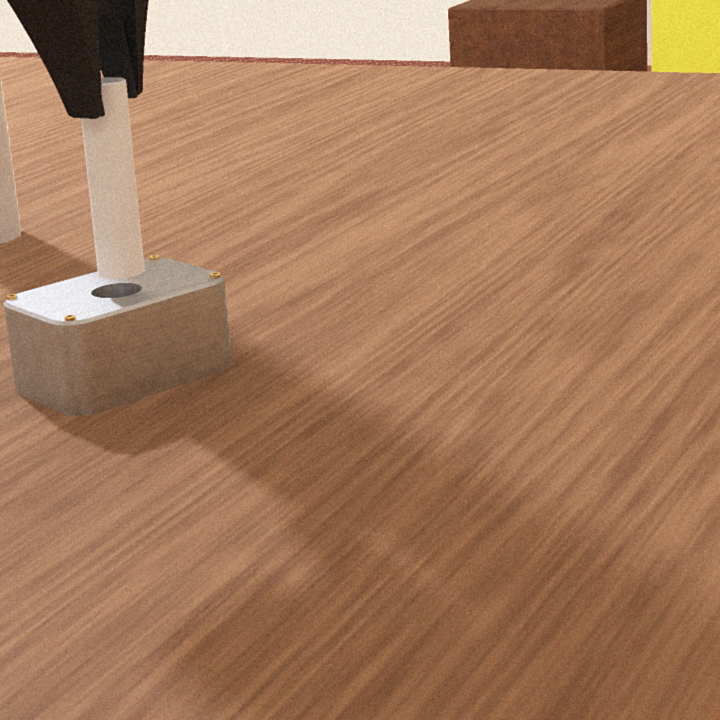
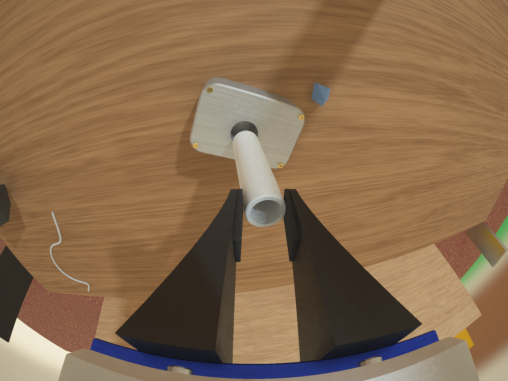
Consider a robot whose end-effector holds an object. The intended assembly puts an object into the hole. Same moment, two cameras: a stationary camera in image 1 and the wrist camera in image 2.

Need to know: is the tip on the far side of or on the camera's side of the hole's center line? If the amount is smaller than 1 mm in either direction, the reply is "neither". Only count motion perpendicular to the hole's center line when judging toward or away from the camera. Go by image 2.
Far side
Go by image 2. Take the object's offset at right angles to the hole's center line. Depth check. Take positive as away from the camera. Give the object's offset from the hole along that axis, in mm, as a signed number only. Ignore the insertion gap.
+3
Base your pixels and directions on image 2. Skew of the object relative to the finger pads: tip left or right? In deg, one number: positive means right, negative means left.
-8.6
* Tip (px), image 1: (121, 272)
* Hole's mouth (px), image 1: (116, 290)
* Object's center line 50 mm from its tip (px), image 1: (108, 144)
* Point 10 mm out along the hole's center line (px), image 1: (113, 265)
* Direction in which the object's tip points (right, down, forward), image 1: [0.05, 0.95, 0.32]
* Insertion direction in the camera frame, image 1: [0.06, 0.94, 0.33]
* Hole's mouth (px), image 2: (244, 134)
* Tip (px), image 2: (245, 142)
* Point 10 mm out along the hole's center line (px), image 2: (245, 139)
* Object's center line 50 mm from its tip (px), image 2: (257, 181)
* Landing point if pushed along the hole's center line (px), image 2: (244, 138)
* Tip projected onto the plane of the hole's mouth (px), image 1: (123, 291)
